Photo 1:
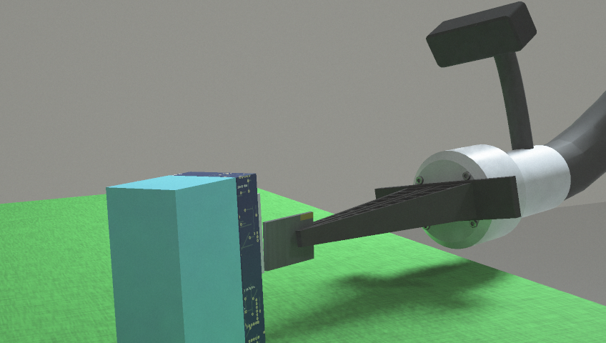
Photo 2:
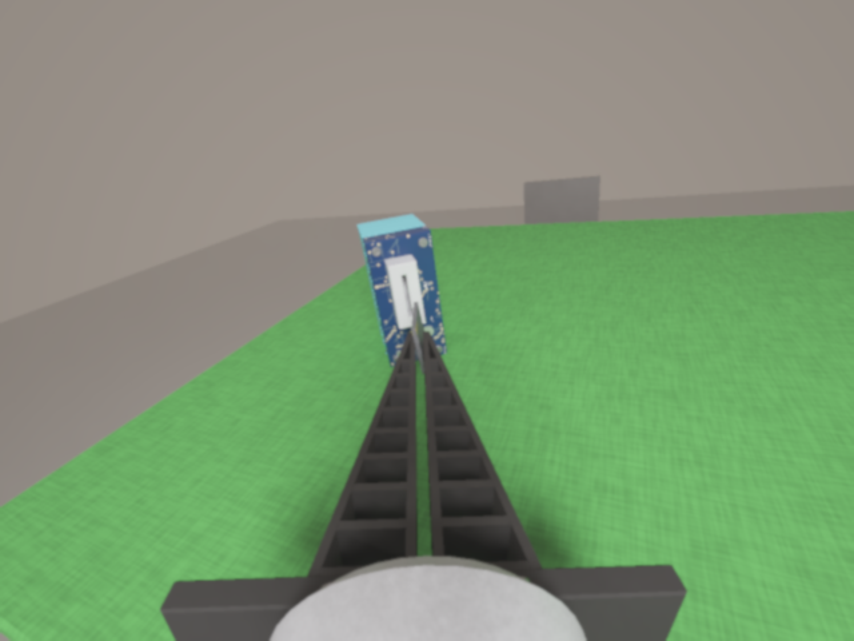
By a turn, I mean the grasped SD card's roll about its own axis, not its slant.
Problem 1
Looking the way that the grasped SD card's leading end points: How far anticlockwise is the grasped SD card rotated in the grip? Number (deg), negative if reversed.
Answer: 11
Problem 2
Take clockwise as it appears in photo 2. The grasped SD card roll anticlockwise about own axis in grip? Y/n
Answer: Yes
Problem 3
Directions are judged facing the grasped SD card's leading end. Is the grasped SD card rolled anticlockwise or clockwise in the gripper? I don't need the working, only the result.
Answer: Clockwise
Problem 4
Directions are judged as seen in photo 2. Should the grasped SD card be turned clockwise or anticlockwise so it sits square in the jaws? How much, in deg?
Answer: Clockwise, 11 degrees
